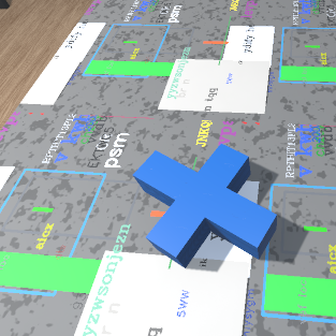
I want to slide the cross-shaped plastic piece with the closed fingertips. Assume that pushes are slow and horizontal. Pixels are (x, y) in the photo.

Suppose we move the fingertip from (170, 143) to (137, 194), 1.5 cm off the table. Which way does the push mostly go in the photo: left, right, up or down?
down

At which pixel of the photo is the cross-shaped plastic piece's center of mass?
(204, 202)

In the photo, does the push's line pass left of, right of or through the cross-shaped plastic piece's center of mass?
Left of it

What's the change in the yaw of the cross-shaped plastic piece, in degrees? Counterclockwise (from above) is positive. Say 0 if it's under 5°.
35
